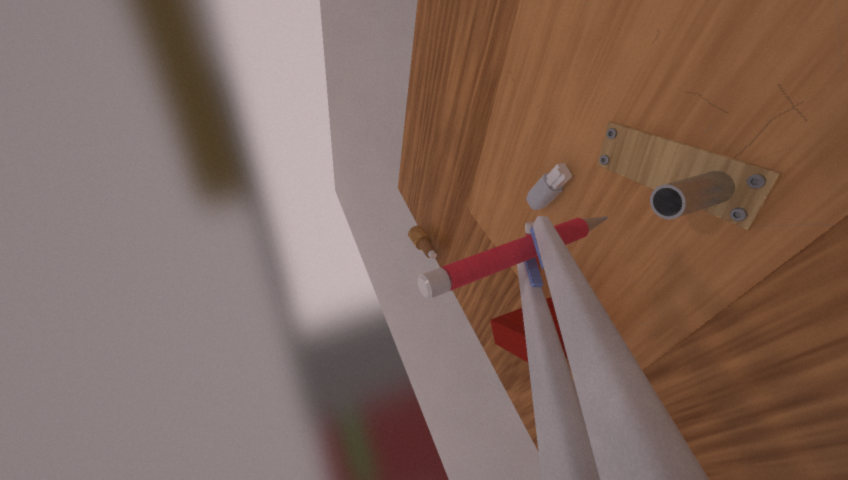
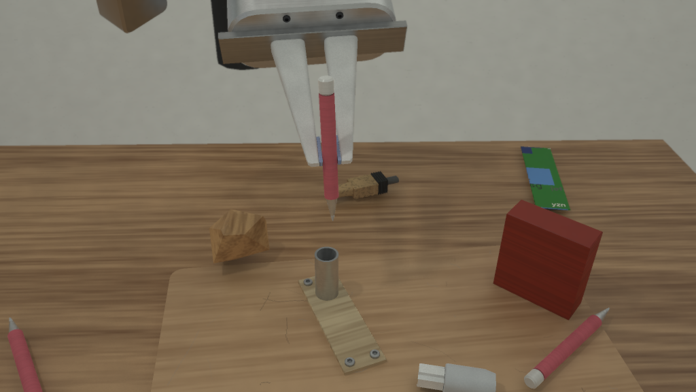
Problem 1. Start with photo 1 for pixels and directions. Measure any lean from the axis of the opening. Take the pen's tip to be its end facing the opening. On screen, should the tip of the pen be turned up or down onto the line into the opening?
down

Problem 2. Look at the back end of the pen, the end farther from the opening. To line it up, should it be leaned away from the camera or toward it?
Away

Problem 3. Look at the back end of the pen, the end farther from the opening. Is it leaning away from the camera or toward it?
Toward it

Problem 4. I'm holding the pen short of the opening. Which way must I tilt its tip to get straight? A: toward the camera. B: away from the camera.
A

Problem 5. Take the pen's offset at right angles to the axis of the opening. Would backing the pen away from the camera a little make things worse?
Yes

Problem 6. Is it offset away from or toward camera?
Away

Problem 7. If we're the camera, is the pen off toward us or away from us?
away from us
